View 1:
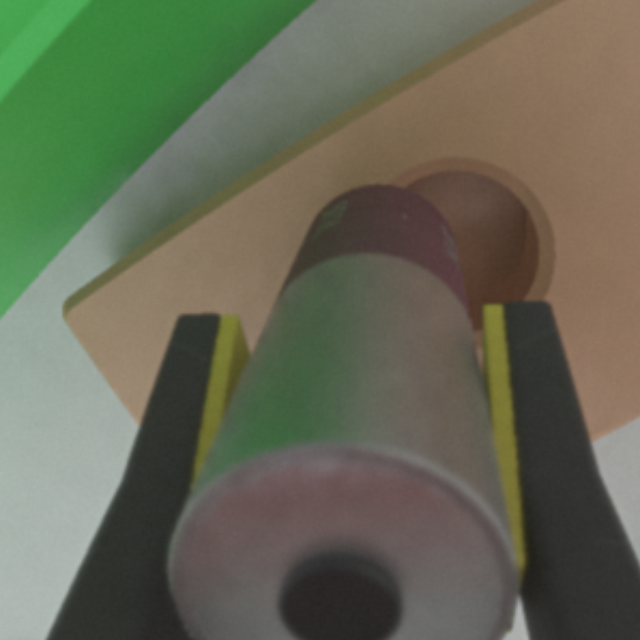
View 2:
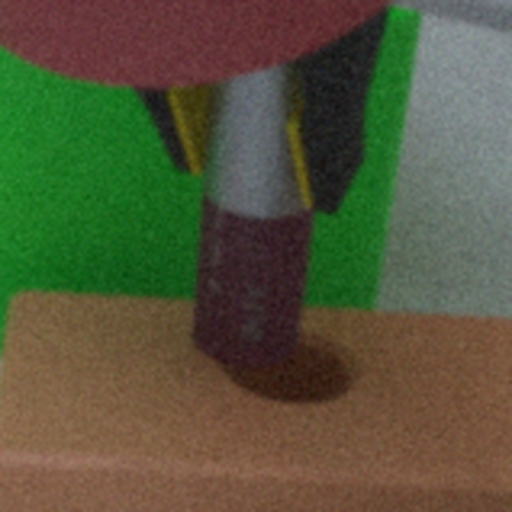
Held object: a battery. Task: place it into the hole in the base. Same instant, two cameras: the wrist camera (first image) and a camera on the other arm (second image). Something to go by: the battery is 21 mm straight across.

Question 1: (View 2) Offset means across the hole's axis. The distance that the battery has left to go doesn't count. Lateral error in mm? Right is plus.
-9.4 mm
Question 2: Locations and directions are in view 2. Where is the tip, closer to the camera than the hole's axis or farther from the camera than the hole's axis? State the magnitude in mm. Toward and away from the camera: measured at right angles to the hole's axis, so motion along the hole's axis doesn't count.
Farther, 4.4 mm
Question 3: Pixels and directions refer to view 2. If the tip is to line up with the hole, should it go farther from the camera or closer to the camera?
Closer
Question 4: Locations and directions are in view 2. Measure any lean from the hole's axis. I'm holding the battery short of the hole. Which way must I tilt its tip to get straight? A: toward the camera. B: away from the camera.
A
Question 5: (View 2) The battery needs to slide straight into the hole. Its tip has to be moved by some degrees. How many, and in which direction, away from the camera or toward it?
4 degrees, toward the camera.
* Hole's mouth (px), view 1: (456, 257)
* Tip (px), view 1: (379, 259)
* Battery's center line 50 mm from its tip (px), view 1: (359, 437)
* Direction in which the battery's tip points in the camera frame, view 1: [0.00, -0.40, 0.92]
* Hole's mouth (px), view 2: (290, 365)
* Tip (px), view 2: (245, 337)
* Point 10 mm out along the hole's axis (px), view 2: (296, 320)
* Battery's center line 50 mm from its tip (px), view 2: (268, 106)
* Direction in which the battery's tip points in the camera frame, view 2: [-0.05, 0.77, 0.64]
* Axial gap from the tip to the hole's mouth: 2.3 mm
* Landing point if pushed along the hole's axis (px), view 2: (244, 347)
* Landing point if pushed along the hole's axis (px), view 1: (380, 255)
